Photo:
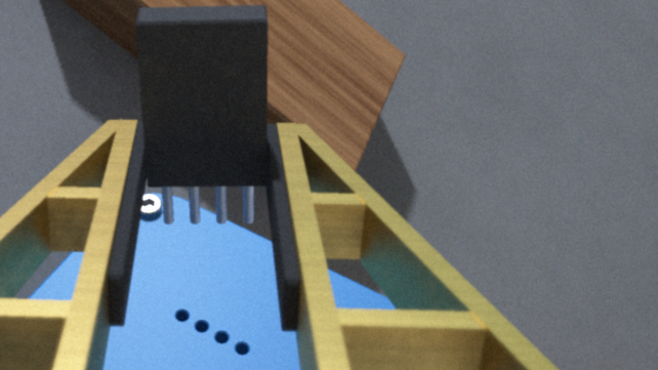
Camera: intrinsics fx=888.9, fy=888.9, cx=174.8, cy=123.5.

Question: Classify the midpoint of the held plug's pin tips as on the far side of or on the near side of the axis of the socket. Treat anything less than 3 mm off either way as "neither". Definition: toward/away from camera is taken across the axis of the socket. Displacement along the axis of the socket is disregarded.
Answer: neither

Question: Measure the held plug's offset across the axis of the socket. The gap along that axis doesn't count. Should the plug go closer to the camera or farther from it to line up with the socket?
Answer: Closer

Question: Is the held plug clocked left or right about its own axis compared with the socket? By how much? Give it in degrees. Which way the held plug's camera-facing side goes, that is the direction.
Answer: right, 31°

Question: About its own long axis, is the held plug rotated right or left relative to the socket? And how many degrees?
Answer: right, 31°

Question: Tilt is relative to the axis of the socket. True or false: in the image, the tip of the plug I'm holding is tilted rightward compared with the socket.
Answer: True

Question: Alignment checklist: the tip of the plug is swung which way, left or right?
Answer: right

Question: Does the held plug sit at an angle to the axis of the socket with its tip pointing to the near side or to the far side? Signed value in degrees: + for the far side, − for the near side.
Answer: -12

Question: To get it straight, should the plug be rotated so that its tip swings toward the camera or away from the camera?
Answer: Away from the camera
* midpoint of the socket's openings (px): [211, 331]
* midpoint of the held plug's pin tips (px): [208, 221]
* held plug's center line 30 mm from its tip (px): [201, 13]
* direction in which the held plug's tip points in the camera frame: [0.04, 0.85, 0.52]
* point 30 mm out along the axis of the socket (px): [216, 196]
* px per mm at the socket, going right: 6.7

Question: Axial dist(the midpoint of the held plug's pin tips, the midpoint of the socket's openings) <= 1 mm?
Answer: no
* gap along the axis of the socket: 23 mm
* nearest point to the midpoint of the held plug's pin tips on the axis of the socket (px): [215, 230]
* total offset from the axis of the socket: 2 mm
